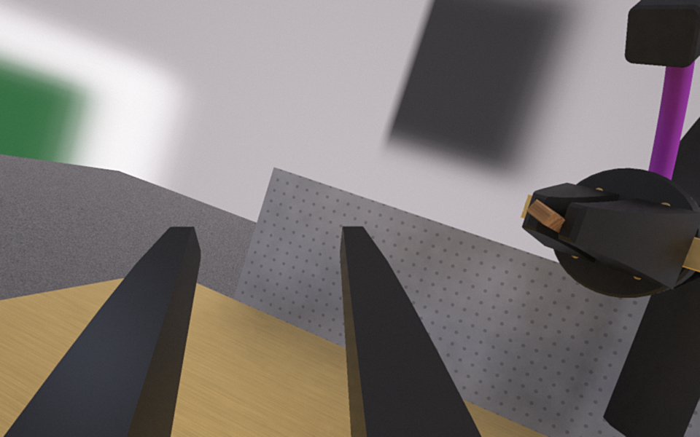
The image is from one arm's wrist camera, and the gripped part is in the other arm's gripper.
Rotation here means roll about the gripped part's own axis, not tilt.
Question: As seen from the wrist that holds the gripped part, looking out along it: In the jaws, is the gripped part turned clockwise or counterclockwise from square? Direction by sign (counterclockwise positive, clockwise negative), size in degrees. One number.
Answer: 22
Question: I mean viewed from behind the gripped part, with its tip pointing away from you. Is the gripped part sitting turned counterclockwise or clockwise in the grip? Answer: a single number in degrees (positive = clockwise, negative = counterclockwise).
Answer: -22
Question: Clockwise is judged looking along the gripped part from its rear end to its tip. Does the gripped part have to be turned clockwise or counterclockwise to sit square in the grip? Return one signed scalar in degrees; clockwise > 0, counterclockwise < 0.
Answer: 22
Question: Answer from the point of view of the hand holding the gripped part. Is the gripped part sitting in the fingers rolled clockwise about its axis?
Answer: no
